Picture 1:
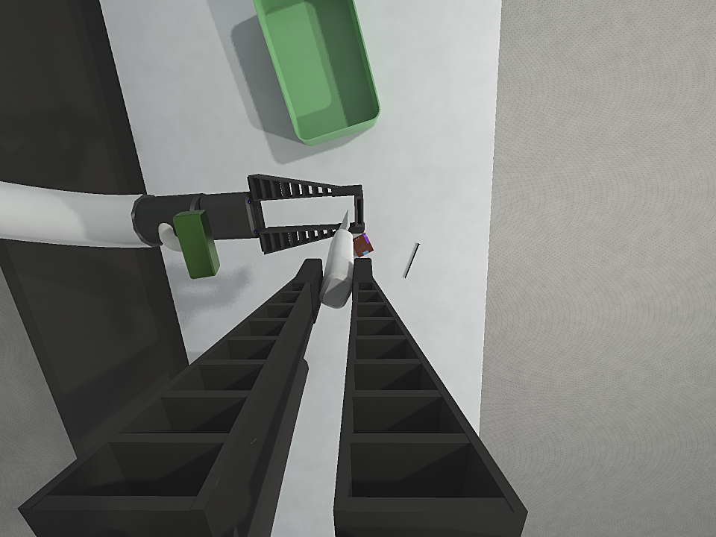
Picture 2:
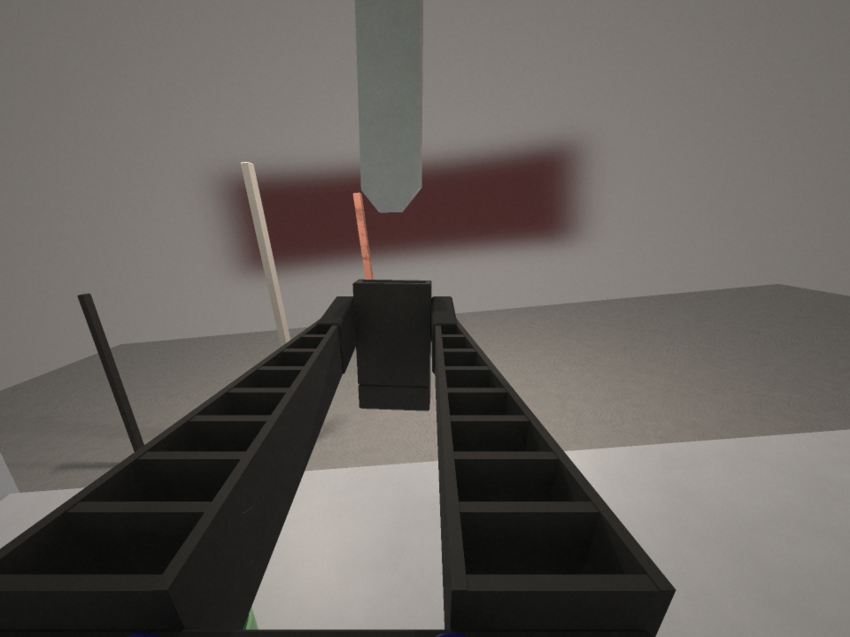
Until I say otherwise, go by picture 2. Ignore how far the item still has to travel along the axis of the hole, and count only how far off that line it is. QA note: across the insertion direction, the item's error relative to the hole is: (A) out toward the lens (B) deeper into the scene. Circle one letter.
A

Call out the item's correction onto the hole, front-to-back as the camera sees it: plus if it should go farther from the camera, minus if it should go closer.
+15.1 mm

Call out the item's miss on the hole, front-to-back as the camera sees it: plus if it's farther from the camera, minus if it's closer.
-15.1 mm
